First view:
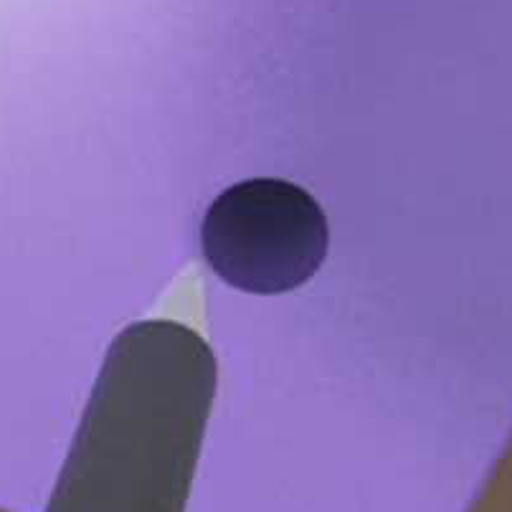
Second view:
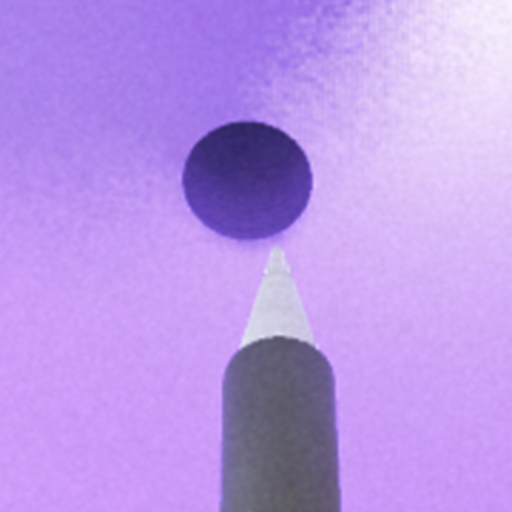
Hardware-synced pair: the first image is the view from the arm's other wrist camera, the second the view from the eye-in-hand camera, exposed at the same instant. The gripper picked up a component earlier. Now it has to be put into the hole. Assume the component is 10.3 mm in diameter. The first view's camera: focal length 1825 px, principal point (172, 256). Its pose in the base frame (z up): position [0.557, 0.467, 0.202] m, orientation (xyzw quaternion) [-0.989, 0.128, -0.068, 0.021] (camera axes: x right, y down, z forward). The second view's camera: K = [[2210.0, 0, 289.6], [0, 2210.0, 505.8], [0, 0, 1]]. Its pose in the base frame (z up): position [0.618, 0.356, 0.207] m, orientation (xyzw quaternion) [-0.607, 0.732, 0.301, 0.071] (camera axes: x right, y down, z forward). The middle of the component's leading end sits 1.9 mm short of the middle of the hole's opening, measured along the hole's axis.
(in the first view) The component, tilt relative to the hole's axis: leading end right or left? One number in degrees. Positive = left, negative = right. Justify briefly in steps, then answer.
Leading end at (195, 263)
30 mm back along its center line: (148, 408)
If it were straight, that would be at (174, 408)
The difference has a component of 26.1 px left
At about 11.8 px/mm, that's 26.1 / 11.8 = 2.2 mm
Its rear end leans asin(2.2 / 30) = 4° that way, so its leading end points right
Final answer: -4

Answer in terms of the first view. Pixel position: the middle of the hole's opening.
(264, 237)

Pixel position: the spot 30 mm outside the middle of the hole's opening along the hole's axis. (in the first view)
(257, 376)

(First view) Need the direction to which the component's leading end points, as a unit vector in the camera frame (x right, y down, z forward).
[0.14, -0.40, 0.90]

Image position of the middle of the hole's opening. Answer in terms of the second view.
(247, 181)

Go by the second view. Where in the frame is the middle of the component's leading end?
(277, 251)

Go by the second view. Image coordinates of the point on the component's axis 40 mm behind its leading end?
(280, 496)

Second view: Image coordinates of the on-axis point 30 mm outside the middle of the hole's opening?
(242, 329)

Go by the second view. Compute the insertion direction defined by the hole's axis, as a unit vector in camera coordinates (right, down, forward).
[0.00, -0.55, 0.83]

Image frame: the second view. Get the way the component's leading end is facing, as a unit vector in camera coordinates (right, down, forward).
[-0.01, -0.61, 0.79]

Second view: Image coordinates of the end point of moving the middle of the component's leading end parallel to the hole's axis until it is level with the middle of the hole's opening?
(277, 242)

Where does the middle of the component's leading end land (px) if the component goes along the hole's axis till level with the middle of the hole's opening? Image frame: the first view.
(196, 256)
